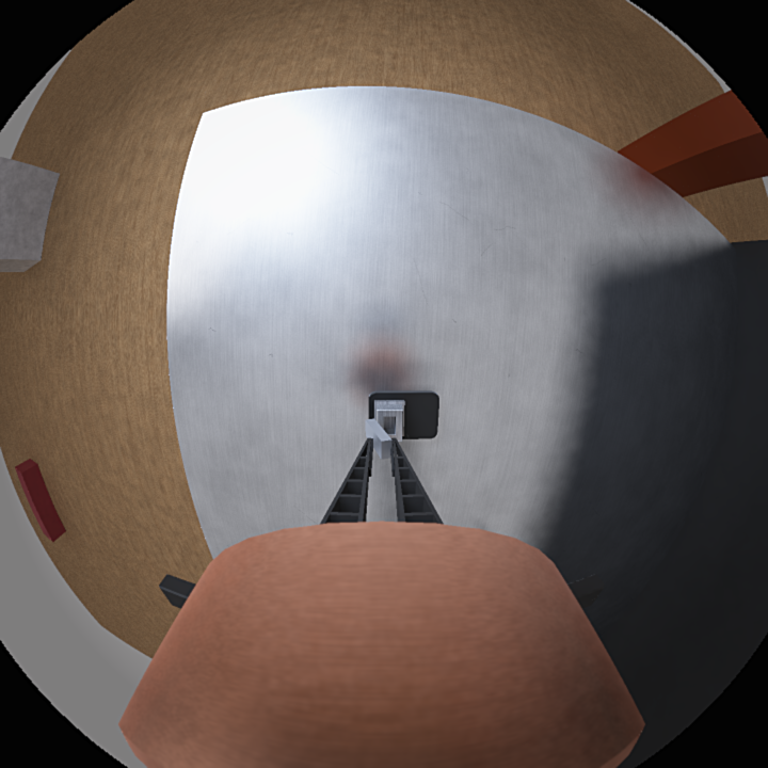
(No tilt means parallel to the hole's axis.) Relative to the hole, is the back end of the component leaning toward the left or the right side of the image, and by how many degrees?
Toward the right side, 17 degrees
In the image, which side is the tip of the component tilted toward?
Left
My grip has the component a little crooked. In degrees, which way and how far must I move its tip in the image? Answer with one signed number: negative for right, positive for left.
-17°
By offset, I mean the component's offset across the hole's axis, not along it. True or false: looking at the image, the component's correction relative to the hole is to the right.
True
